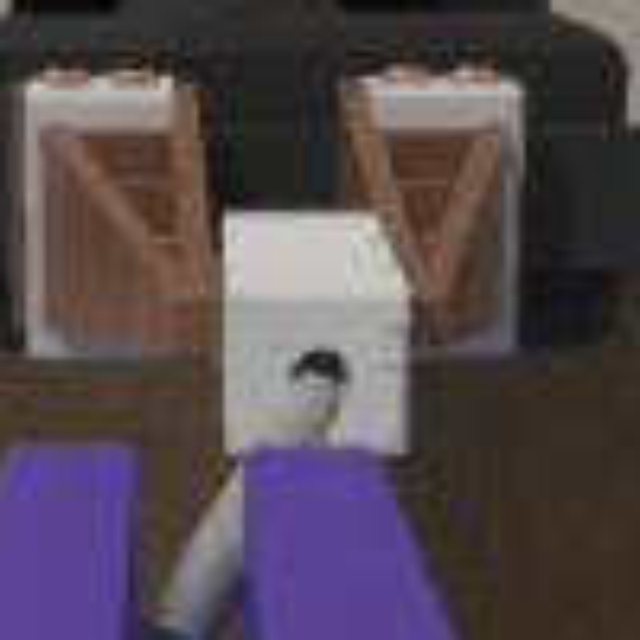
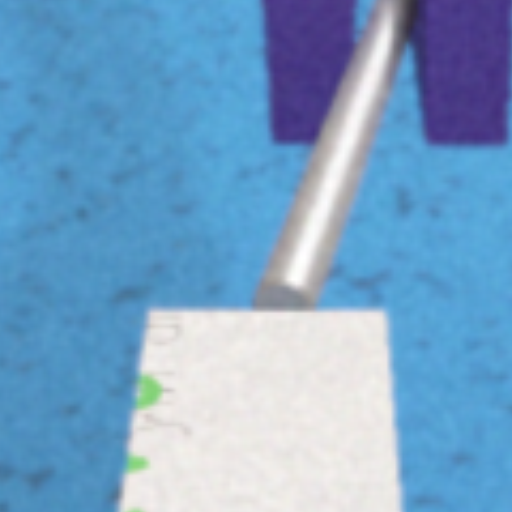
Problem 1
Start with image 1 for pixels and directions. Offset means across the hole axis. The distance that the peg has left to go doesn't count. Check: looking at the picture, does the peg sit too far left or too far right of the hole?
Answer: Too far left
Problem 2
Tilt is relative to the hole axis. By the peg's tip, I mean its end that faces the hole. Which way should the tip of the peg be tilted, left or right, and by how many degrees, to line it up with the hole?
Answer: Left, 10 degrees
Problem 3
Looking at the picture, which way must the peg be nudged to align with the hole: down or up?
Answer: Down
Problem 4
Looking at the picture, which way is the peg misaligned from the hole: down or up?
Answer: Up
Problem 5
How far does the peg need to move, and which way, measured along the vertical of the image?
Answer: 0.8 mm toward the bottom
